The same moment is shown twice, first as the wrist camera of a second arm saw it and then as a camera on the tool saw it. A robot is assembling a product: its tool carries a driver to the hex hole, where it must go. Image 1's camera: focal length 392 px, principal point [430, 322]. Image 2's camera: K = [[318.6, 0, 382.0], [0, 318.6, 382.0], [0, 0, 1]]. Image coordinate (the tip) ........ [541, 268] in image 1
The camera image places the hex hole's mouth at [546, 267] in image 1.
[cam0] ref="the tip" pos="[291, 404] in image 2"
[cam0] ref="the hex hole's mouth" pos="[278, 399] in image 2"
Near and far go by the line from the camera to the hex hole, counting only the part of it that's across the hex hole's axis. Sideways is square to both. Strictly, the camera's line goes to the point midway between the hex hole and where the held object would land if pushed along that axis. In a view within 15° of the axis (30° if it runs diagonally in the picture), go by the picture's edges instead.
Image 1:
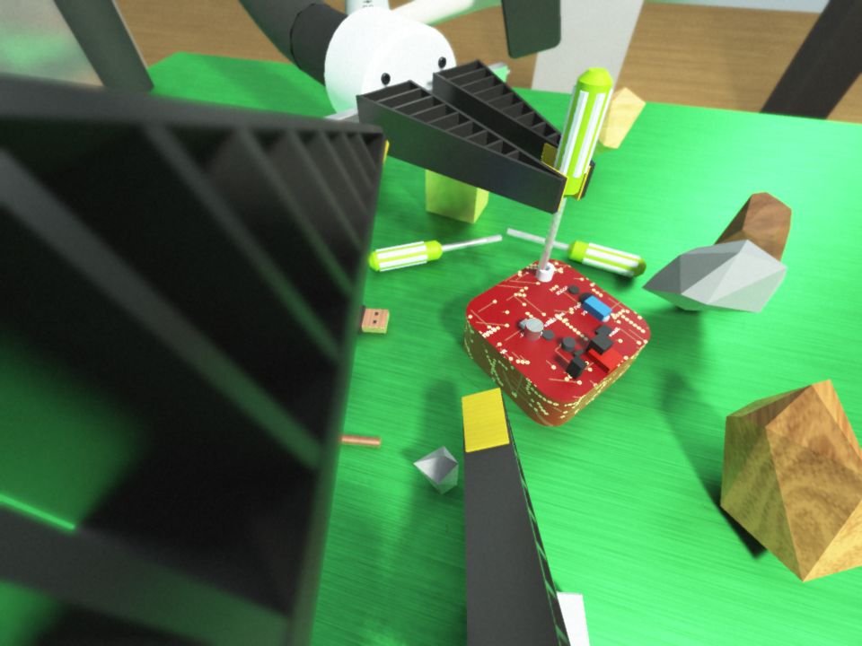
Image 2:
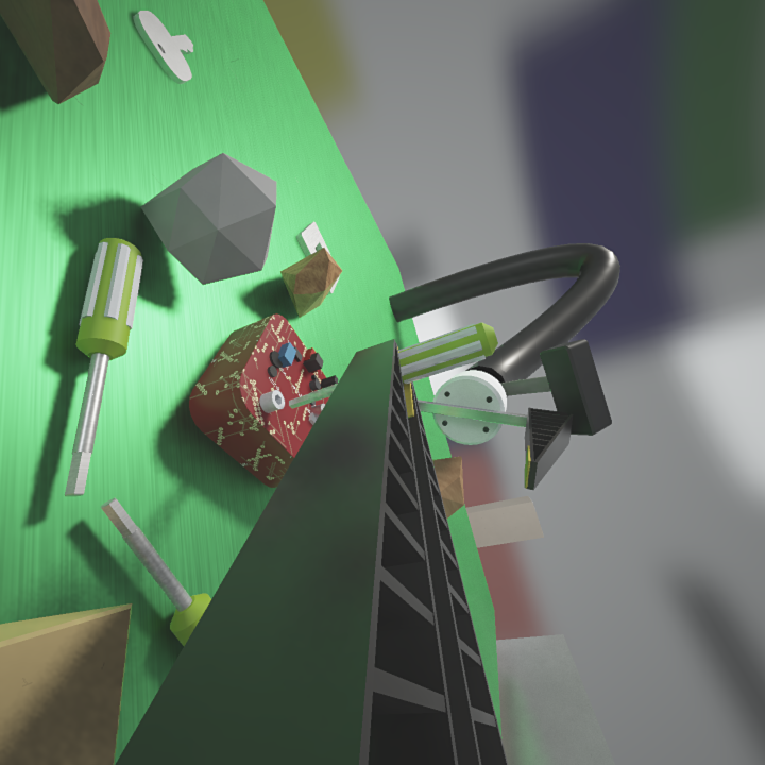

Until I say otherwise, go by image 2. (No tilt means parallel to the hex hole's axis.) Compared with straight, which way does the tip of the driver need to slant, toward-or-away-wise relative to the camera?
Toward the camera

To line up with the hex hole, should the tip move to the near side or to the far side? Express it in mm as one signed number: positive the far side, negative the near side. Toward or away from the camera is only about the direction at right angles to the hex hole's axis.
-3

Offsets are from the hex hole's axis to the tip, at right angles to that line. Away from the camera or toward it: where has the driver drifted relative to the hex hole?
Away from it

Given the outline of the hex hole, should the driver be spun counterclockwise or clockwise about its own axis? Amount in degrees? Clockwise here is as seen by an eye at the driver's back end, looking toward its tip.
Can't tell exactly from this view: somewhere between 35° clockwise and 6° counterclockwise. I'd look again from closer, or from another side.

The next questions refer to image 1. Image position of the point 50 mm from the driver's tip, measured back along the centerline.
[571, 163]

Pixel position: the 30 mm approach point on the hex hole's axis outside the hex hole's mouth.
[562, 215]

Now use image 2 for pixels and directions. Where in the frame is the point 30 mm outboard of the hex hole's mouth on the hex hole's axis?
[347, 377]

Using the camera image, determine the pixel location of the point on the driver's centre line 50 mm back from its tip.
[407, 365]

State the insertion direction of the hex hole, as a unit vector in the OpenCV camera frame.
[-0.93, 0.29, 0.25]

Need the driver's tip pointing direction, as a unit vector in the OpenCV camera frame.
[-0.90, 0.29, 0.32]

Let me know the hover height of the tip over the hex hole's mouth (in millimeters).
3 mm

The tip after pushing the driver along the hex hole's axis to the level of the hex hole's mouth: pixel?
[285, 406]

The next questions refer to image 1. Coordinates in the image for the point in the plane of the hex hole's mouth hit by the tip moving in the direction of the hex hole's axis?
[540, 272]
